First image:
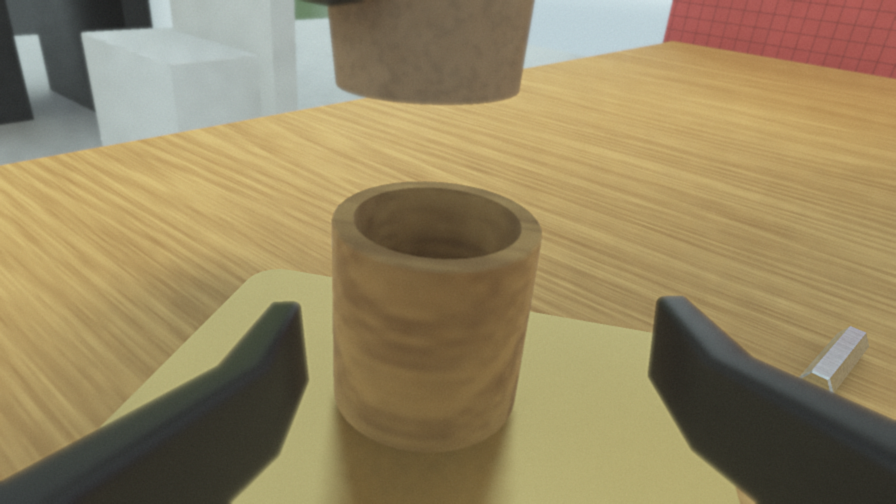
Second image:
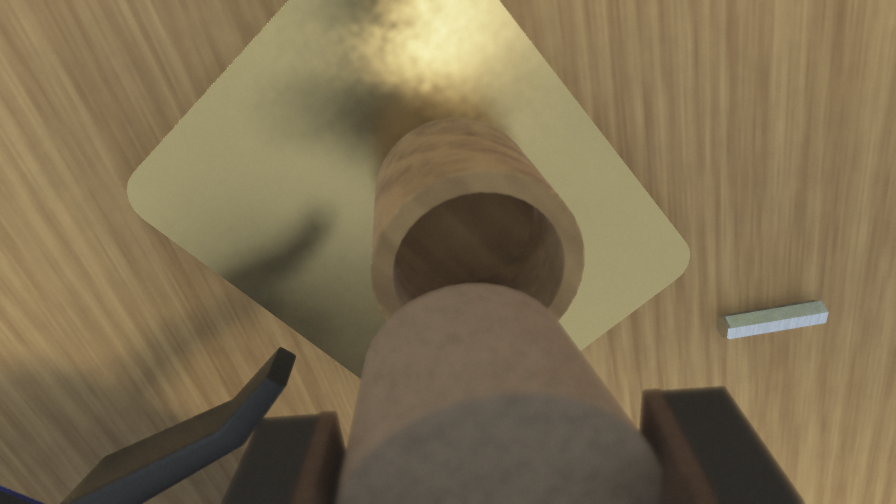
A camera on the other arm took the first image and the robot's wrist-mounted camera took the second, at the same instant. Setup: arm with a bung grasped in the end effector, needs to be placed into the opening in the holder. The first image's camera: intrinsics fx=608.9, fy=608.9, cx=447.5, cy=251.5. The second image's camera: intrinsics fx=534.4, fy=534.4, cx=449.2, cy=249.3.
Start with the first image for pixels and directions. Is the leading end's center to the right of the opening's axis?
no
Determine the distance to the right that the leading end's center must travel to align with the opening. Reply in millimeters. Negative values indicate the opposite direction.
3
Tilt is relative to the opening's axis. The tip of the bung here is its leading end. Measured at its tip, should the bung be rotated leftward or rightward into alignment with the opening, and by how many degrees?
Leftward, 2°
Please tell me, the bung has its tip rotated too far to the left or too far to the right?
Too far to the right.
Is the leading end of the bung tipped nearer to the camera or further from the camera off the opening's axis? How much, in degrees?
2 degrees nearer
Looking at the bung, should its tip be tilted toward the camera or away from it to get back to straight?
away
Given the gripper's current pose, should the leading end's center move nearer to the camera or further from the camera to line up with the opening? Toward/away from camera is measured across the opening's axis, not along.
further
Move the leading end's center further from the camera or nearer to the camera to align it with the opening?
further
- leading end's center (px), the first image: [428, 84]
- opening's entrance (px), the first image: [438, 219]
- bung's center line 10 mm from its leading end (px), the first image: [430, 20]
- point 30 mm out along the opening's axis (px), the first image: [450, 60]
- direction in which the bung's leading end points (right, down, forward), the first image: [-0.05, 0.90, 0.43]
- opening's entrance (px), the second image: [479, 273]
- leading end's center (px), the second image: [468, 376]
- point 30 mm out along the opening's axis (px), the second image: [513, 378]
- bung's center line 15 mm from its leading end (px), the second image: [485, 454]
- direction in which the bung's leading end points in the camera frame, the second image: [-0.10, -0.40, 0.91]
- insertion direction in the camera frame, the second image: [-0.11, -0.44, 0.89]
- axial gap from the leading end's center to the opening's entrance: 27 mm
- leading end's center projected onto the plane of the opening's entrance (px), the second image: [449, 284]
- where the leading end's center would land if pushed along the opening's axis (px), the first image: [419, 229]
